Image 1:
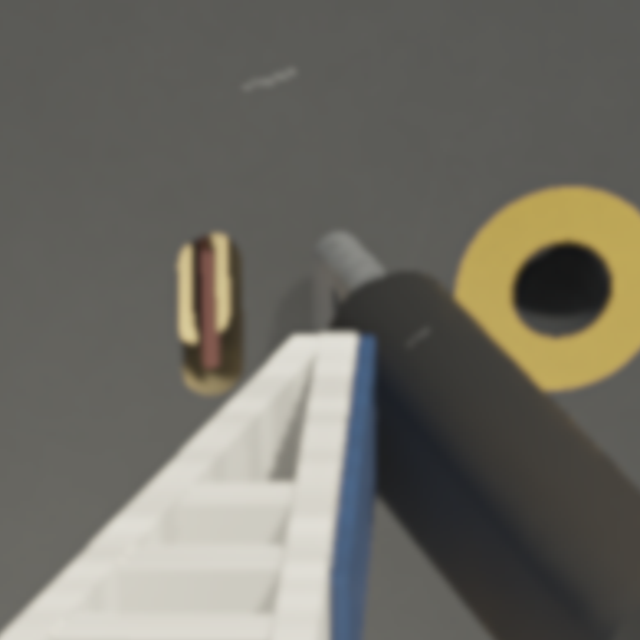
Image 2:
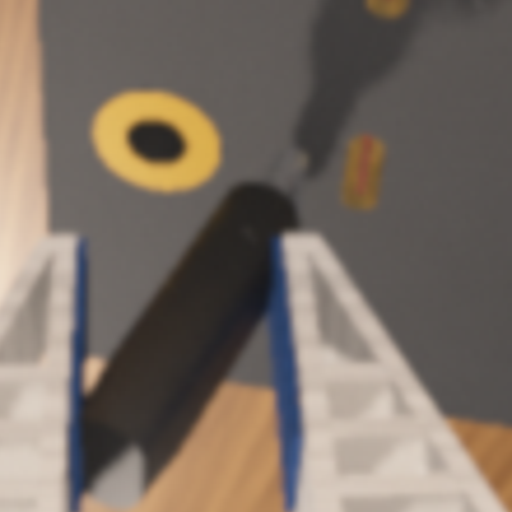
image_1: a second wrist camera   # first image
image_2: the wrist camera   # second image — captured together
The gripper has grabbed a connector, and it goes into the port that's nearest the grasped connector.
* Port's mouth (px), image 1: (212, 315)
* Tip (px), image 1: (333, 301)
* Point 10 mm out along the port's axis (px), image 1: (237, 394)
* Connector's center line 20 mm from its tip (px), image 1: (496, 487)
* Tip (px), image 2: (291, 183)
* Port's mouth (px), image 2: (362, 174)
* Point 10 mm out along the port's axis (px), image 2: (349, 253)
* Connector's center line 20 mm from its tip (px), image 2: (200, 322)
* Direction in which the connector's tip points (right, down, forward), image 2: [0.44, -0.51, 0.74]
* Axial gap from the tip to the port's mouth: 1.6 mm
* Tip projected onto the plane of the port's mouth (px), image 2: (294, 171)
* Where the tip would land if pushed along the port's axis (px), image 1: (328, 289)
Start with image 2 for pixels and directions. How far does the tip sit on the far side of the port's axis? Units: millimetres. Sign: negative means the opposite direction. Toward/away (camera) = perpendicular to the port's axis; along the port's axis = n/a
1.2
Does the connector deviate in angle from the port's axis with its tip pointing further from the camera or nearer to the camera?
Further
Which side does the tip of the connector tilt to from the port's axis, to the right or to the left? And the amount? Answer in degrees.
Right, 14°
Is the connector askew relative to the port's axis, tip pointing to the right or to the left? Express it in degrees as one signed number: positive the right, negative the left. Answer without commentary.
14
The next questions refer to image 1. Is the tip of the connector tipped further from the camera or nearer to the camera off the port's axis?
Nearer
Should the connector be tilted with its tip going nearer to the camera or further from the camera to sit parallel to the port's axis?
Further
